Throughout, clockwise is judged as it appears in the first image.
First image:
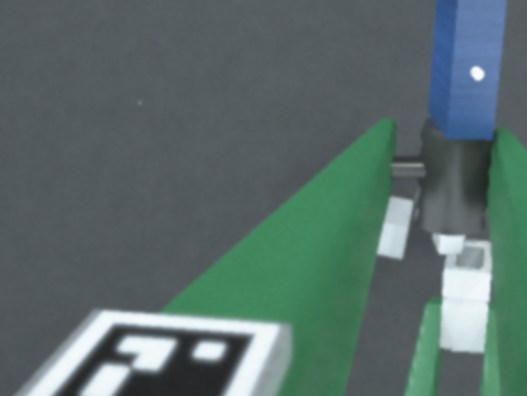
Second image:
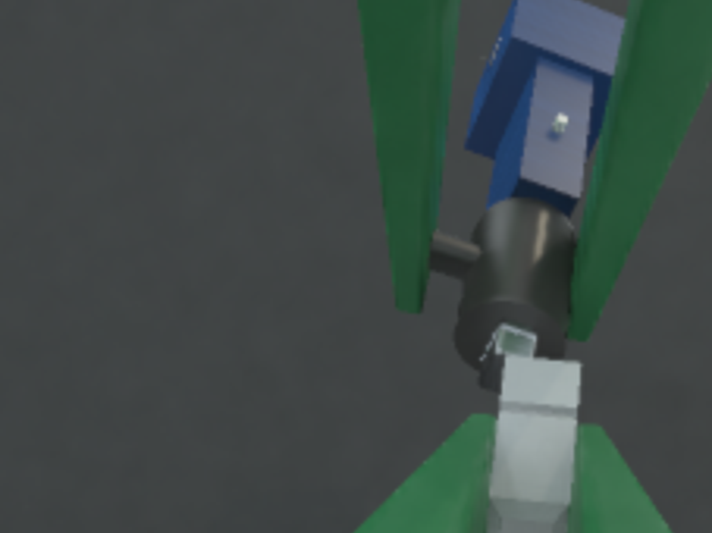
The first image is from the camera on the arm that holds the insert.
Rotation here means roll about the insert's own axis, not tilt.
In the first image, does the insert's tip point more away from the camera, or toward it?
Away
